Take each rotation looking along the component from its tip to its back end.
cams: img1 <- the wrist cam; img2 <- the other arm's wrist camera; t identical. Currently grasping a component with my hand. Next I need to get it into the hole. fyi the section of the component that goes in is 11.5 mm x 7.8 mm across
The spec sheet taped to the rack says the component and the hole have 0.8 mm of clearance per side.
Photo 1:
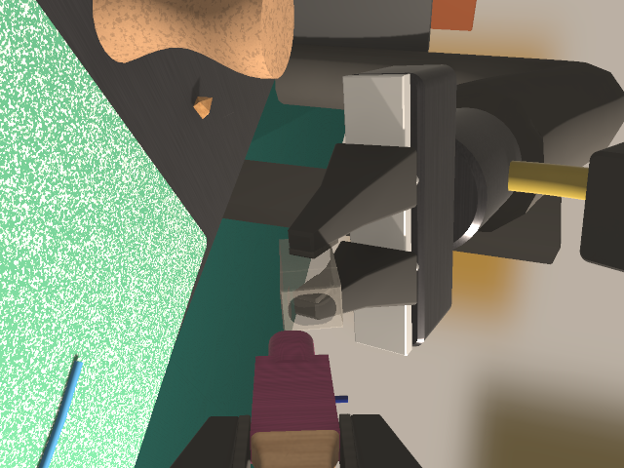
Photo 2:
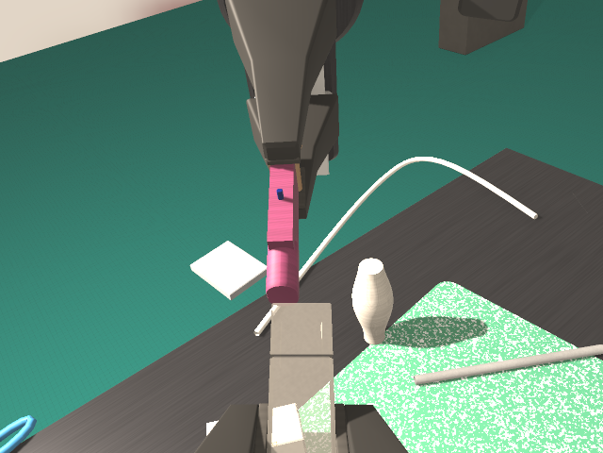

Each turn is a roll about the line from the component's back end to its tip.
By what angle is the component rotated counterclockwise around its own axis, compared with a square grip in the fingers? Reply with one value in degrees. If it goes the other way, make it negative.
0
